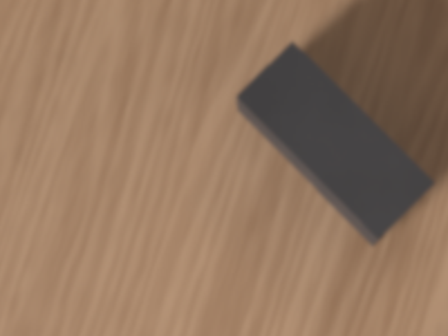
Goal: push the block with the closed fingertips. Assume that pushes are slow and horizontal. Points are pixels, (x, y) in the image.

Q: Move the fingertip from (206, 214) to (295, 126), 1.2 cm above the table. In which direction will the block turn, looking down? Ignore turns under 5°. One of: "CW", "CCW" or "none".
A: CW
